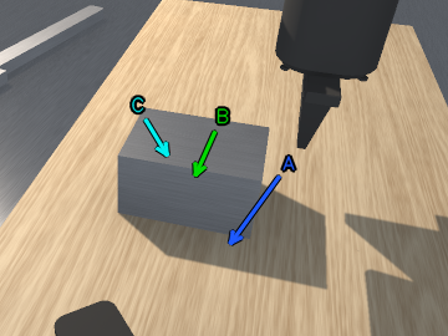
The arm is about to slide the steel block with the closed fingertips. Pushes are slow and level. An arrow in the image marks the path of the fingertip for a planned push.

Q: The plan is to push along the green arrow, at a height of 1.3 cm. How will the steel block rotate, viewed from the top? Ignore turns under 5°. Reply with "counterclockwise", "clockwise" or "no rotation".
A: no rotation
